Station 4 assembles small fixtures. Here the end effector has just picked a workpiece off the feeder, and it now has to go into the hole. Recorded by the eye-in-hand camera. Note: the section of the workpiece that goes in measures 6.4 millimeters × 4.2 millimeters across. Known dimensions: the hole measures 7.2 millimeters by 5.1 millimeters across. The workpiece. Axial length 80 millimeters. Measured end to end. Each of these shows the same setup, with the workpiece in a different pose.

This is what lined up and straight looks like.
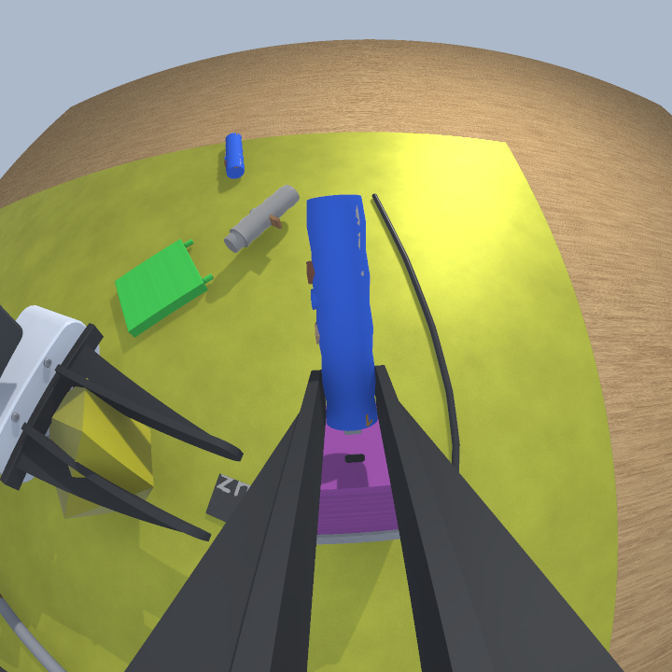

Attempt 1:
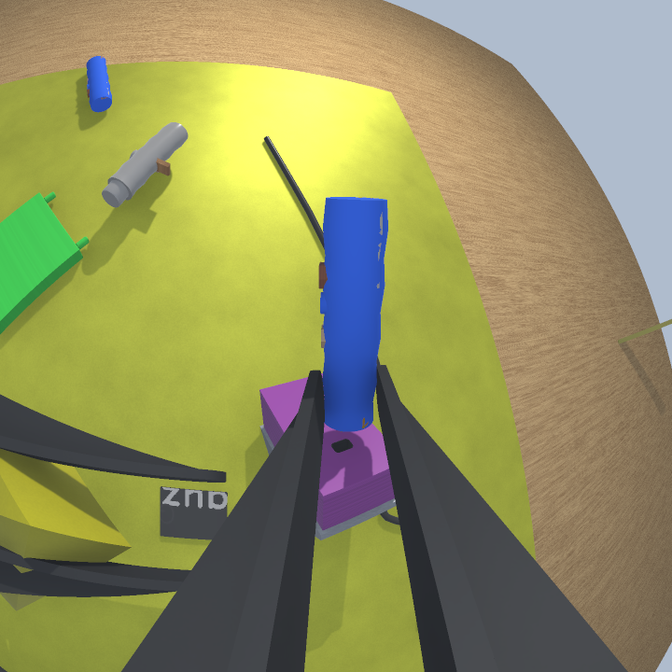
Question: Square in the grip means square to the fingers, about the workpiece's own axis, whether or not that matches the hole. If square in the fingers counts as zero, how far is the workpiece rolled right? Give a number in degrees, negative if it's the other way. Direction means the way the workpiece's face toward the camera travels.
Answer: -1
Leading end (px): [347, 428]
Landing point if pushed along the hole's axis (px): [346, 437]

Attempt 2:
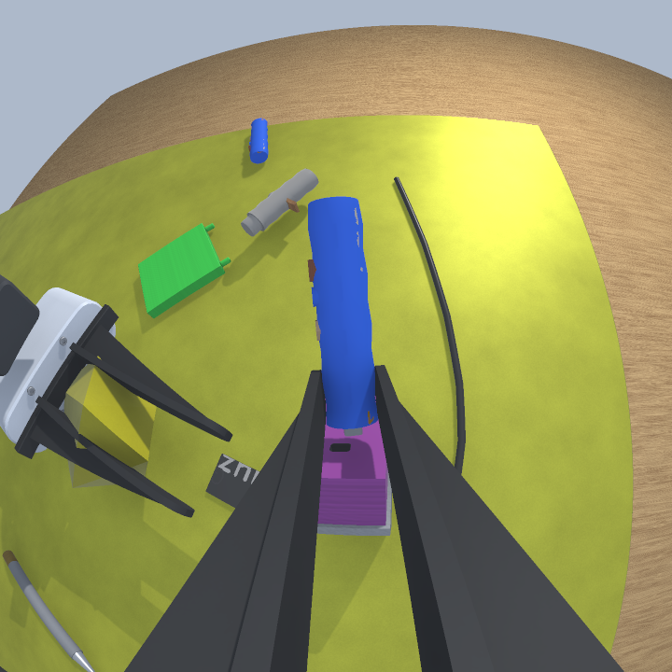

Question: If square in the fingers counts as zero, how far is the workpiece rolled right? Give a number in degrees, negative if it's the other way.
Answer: 5
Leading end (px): [353, 433]
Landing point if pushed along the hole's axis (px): [354, 447]

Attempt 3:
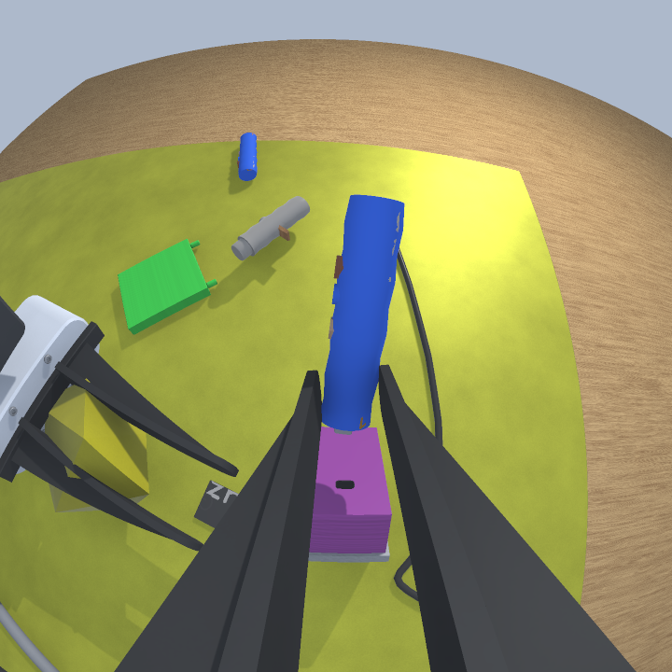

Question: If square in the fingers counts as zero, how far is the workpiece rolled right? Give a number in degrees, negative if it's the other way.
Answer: 0
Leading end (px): [342, 431]
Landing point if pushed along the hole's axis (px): [341, 485]

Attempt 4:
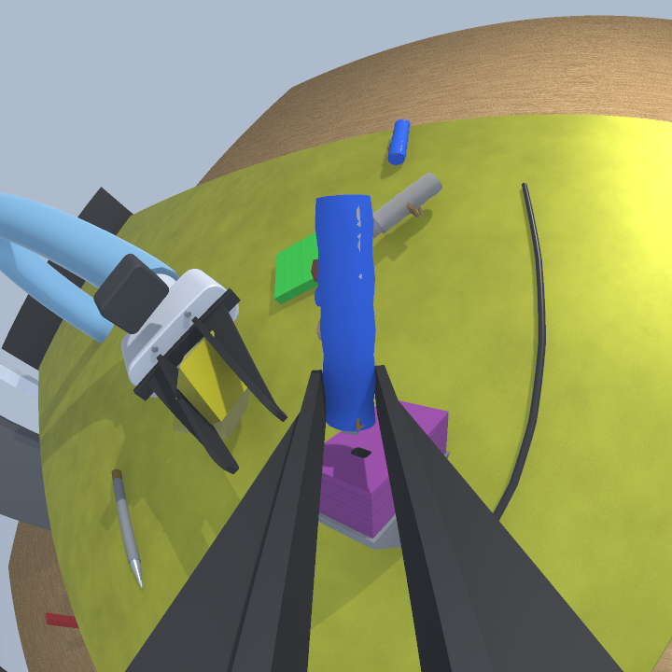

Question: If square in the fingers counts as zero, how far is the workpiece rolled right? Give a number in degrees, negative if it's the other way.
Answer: -22
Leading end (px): [350, 431]
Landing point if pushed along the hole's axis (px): [352, 456]

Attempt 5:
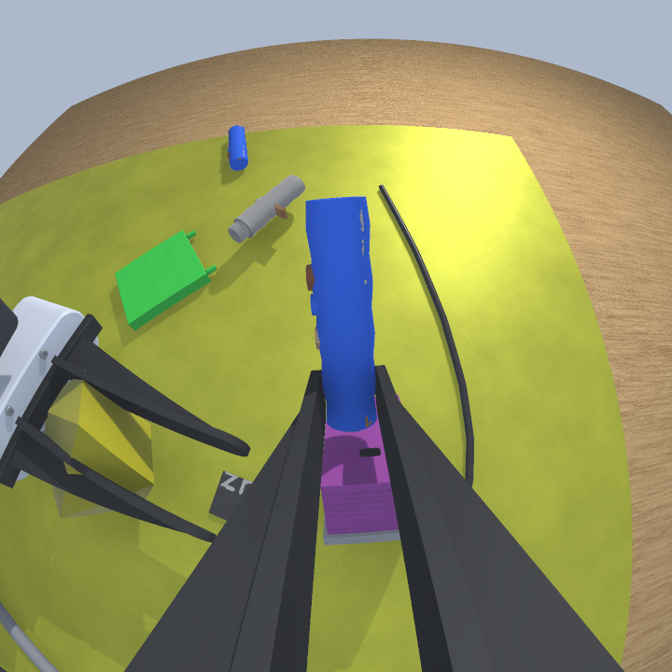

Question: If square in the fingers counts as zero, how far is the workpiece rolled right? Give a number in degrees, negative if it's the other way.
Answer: 0
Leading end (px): [352, 428]
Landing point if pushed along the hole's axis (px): [353, 440]

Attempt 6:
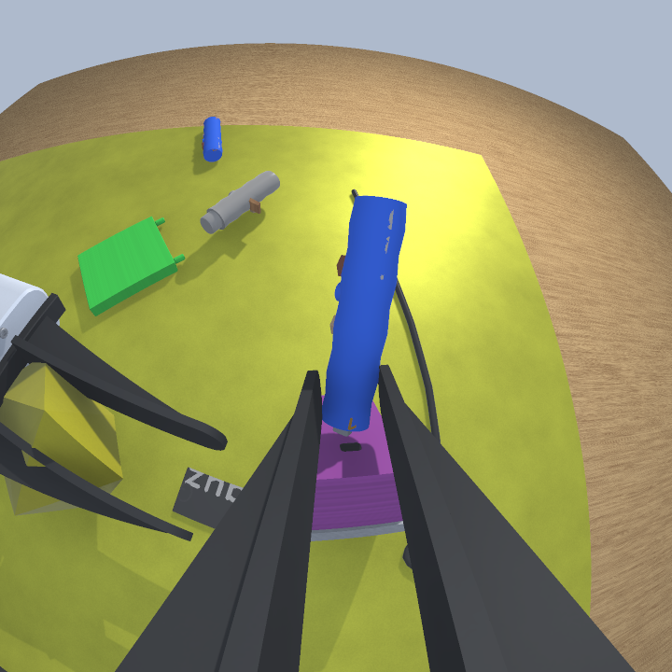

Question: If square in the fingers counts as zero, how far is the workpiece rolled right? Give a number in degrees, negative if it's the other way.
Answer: -30
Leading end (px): [342, 431]
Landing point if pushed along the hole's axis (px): [342, 441]

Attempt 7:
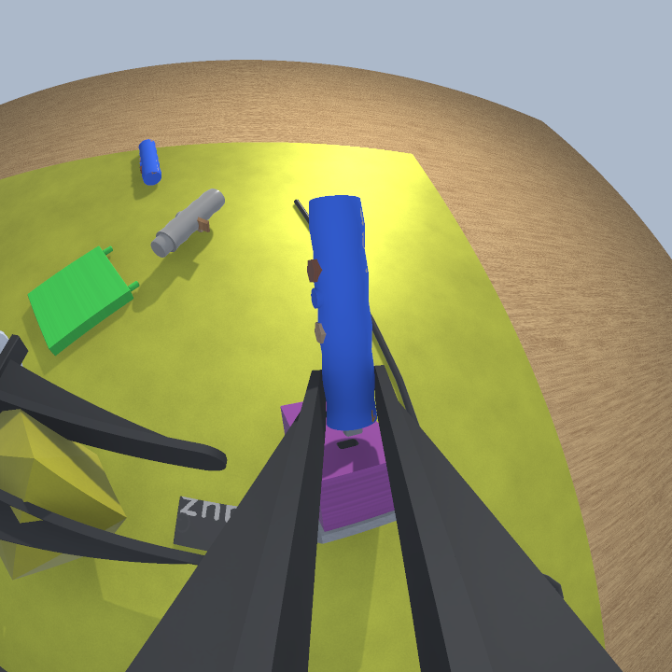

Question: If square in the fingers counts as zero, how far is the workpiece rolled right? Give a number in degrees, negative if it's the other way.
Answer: 22
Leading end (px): [352, 432]
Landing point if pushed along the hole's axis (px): [353, 444]
